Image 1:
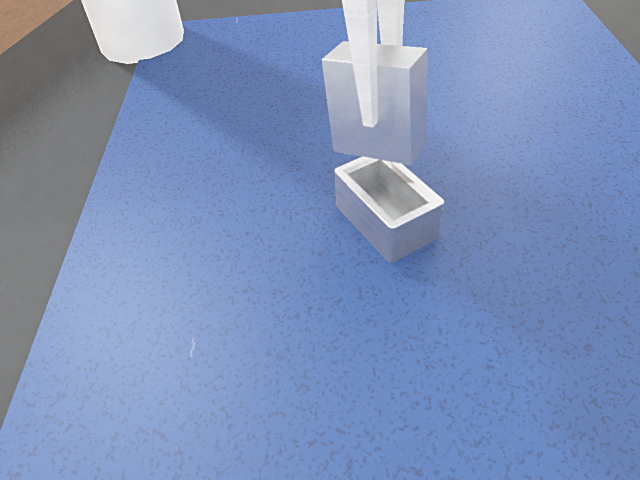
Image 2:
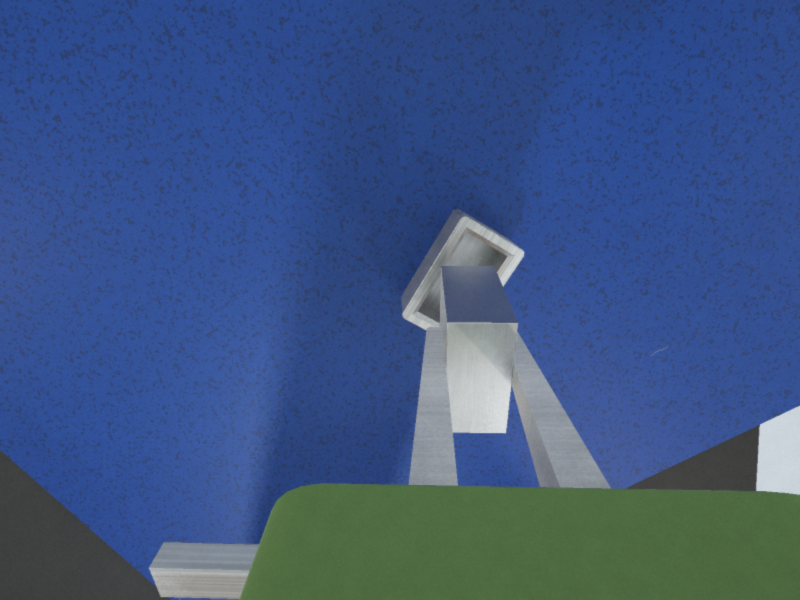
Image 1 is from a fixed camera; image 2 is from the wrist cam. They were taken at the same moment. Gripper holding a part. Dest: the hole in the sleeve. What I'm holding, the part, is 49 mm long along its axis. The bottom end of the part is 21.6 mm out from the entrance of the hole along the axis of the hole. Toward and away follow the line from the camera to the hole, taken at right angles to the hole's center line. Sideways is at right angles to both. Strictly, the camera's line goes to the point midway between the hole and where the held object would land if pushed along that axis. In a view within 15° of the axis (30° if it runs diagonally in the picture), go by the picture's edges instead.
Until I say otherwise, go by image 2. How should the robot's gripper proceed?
Swing the part's rear end 6° right and 4° towards the camera, pivoting on its leading end. Turn it 31° clockwise, as seen from its rear end. Shift the part 4 mm right and 4 mm towards the camera. Then slide it straight in.
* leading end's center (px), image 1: (379, 147)
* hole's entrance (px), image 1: (387, 184)
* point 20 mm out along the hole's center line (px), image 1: (388, 154)
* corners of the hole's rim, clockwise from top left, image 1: (347, 171), (380, 156), (429, 199), (394, 216)
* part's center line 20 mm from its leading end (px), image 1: (377, 111)
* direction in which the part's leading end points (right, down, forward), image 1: [0.13, 0.75, 0.65]
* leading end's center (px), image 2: (465, 313)
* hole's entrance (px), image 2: (462, 285)
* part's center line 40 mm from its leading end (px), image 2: (475, 366)
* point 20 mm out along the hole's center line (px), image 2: (469, 299)
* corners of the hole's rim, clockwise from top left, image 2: (467, 232), (508, 257), (457, 334), (417, 312)
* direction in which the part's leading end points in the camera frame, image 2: [0.03, -0.43, 0.90]
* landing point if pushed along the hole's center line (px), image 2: (457, 297)
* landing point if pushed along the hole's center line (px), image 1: (378, 179)
